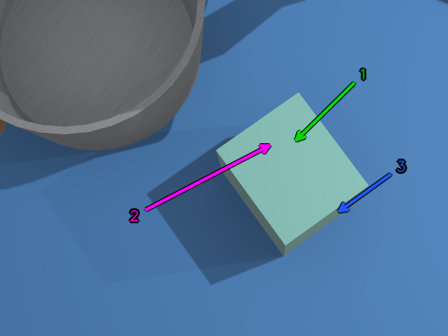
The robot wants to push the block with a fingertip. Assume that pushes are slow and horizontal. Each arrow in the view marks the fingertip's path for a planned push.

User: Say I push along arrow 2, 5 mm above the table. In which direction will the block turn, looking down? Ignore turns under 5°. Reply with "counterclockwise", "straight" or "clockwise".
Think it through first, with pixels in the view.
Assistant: The push goes from (146, 209) to (268, 145).
In the view, it goes mostly right.
The center of mass is at (290, 178). Projected to the push's height, it's at (289, 186).
The push's line passes above the center of mass.
Pushing right, above the center of mass, turns it clockwise.
Answer: clockwise
